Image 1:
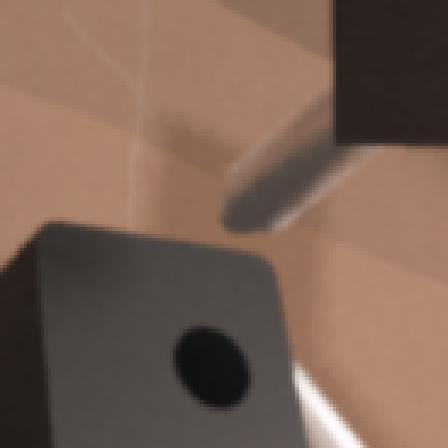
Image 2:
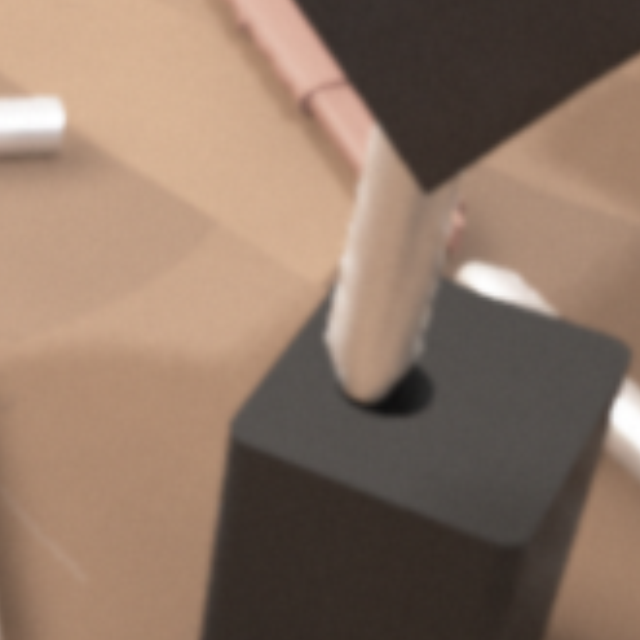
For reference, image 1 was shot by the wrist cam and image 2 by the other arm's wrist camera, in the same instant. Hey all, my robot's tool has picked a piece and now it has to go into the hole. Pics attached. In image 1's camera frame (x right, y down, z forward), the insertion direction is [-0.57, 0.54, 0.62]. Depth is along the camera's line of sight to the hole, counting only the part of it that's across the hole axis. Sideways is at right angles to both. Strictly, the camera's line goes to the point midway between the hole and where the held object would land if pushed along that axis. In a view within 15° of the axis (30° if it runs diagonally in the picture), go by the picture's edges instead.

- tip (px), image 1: (233, 217)
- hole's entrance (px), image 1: (212, 367)
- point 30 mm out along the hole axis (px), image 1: (372, 238)
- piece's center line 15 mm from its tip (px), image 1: (309, 152)
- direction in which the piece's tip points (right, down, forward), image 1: [-0.57, 0.50, 0.65]
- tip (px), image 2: (363, 385)
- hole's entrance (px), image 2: (386, 385)
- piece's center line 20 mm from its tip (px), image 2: (404, 210)
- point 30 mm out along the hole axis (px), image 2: (437, 141)
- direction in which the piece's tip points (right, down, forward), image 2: [-0.05, 0.75, 0.65]
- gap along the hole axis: 10.3 mm
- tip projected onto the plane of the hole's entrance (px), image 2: (347, 464)
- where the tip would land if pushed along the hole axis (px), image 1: (186, 260)
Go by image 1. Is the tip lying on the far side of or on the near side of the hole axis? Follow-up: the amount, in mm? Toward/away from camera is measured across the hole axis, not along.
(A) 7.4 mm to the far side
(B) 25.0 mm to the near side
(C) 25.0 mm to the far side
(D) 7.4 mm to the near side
A
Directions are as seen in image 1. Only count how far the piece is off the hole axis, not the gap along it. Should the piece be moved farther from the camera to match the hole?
No
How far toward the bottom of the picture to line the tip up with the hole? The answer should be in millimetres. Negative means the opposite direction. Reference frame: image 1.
11.1
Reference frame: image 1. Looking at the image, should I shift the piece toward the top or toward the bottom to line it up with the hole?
Shift it toward the bottom of the image.
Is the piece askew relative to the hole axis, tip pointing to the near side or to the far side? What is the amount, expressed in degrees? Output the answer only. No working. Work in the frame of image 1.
far side, 2 degrees
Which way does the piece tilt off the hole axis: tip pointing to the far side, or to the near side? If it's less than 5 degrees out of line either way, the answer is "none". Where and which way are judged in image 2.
none
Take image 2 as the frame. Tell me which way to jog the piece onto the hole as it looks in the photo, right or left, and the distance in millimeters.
Right, 2.2 millimeters
